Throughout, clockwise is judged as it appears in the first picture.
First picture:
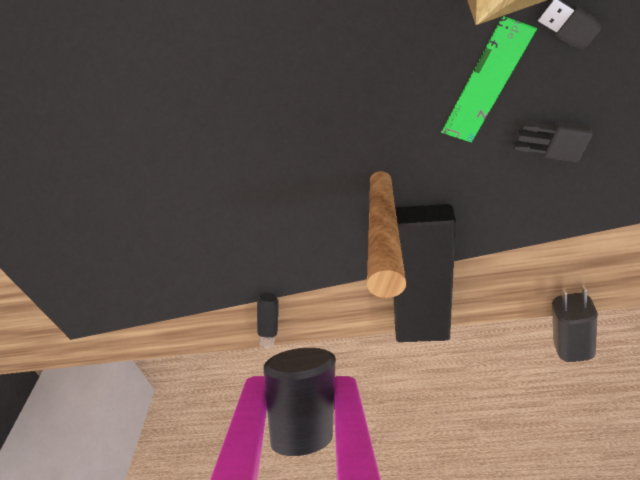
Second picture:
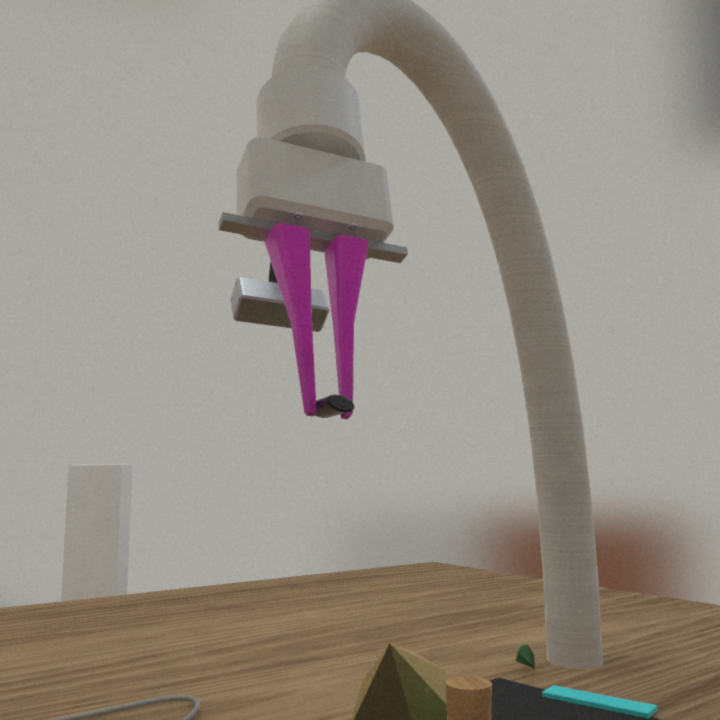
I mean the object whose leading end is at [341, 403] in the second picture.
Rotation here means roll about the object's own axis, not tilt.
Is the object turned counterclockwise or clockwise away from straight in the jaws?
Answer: counterclockwise
